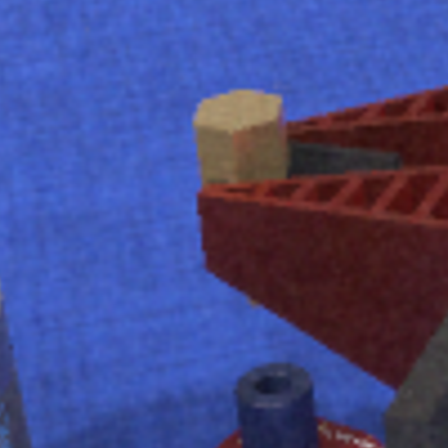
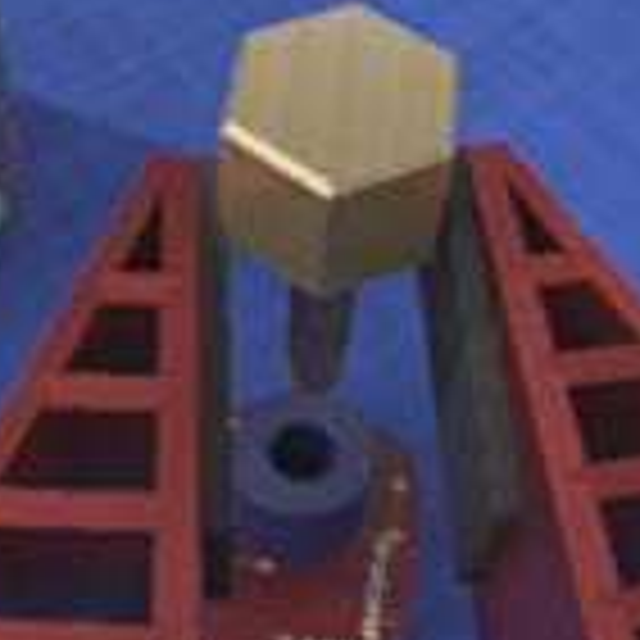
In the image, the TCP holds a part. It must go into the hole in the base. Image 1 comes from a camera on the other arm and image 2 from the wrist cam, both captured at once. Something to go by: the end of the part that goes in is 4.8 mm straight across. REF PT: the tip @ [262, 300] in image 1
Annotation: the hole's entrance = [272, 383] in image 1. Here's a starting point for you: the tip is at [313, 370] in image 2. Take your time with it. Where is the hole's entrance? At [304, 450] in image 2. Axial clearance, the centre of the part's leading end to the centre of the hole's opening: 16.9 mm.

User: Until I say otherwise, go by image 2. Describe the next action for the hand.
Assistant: It's lined up and straight, so push it straight in.
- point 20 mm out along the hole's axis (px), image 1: [260, 283]
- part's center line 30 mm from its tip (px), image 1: [242, 142]
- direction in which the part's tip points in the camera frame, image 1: [0.06, 0.92, 0.40]
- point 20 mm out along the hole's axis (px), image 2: [316, 350]
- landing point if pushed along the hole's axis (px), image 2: [303, 452]
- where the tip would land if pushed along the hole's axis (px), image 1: [273, 383]
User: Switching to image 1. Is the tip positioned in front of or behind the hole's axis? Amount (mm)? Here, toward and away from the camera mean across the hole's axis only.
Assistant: 0 mm
